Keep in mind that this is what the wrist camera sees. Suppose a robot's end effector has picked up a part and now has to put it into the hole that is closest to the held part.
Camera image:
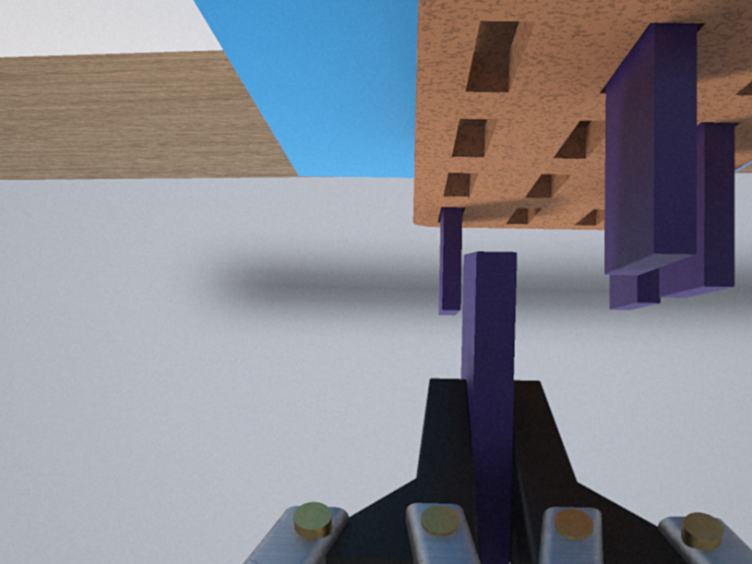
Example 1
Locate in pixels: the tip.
(487, 253)

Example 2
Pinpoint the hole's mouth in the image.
(496, 60)

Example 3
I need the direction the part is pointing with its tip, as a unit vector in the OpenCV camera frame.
[0.02, -1.00, -0.06]

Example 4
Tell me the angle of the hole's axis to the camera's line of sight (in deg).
69

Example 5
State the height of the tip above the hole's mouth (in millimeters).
28.7

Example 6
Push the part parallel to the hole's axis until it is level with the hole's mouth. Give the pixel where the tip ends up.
(490, 70)

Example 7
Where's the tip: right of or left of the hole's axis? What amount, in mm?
0.9 mm left

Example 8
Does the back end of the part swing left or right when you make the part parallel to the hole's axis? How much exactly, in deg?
1 degree right

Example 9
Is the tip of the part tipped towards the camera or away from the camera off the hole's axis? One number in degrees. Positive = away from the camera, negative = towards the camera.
-6

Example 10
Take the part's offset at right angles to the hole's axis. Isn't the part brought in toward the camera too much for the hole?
No
